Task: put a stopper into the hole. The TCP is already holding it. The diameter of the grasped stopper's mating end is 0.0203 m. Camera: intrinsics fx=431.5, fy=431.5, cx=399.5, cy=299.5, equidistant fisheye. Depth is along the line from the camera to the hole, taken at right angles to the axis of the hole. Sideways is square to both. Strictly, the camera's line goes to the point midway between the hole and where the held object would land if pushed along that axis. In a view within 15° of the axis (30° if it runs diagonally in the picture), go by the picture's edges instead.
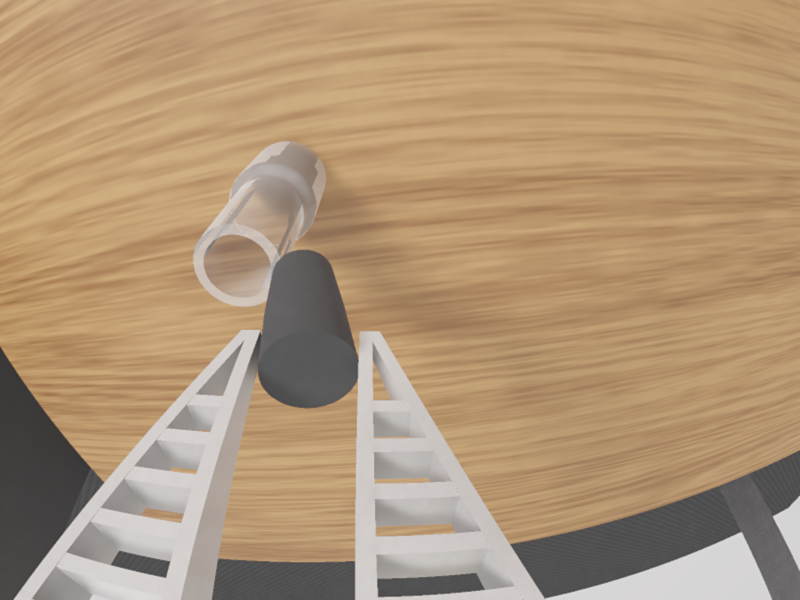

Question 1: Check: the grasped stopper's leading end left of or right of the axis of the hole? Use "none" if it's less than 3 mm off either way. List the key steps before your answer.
Tip at (302, 277), hole at (236, 267)
Gap along the axis ≈ 1.7 mm
Pushed straight in, it lands at (303, 274)
Its miss has a component of 64.7 px right
Scale that way ≈ 3.41 px/mm
Offset = 64.7 / 3.41 = 19.0 mm
Answer: right
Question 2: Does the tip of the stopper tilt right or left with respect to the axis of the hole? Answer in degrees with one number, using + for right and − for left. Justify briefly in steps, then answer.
Tip at (302, 277)
30 mm back along its center line: (306, 341)
If it were straight, that would be at (285, 345)
The difference has a component of 18.3 px right
At about 4.34 px/mm, that's 18.3 / 4.34 = 4.2 mm
Its tail end leans asin(4.2 / 30) = 8° that way, so its tip points left
Answer: -8
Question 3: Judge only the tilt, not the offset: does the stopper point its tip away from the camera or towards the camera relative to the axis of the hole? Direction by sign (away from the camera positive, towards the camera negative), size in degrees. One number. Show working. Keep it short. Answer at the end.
Tip at (302, 277)
30 mm back along its center line: (306, 341)
If it were straight, that would be at (285, 345)
The difference has a component of 9.5 px towards the camera
At about 3.35 px/mm, that's 9.5 / 3.35 = 2.8 mm
Its tail end leans asin(2.8 / 30) = 5° that way, so its tip points away from the camera
Answer: 5
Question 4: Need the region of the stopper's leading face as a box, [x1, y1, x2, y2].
[272, 249, 333, 303]
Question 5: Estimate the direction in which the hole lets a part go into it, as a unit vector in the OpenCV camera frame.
[-0.05, -0.56, 0.83]
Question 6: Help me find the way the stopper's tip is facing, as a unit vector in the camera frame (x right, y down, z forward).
[-0.22, -0.53, 0.82]
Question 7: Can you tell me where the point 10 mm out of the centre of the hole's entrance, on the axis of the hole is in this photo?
(227, 285)
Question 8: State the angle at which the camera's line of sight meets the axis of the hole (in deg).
34°
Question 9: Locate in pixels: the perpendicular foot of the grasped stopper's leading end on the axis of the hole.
(235, 270)
